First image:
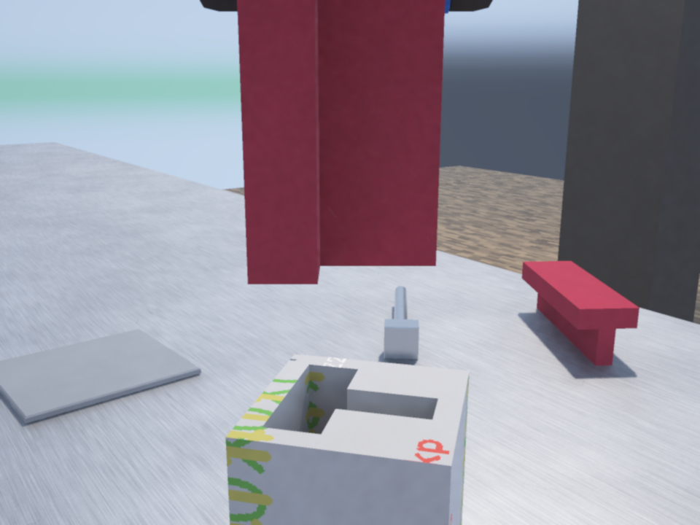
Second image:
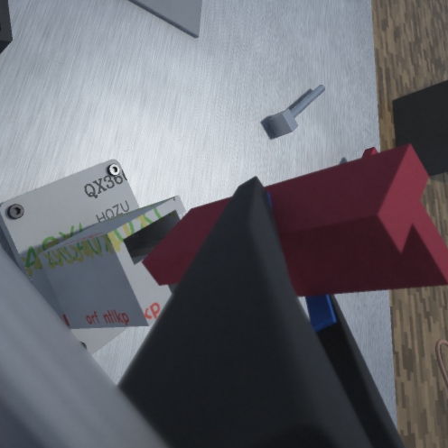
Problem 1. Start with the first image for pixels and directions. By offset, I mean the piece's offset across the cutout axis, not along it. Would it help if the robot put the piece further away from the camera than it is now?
Yes
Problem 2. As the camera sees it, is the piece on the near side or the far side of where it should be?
the near side
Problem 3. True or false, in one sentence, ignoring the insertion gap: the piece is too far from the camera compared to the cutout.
False, it is not too far from the camera.
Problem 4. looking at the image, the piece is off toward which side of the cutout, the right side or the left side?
the left side
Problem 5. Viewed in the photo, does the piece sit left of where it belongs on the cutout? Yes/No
Yes
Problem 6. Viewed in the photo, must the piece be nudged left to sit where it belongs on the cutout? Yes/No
No
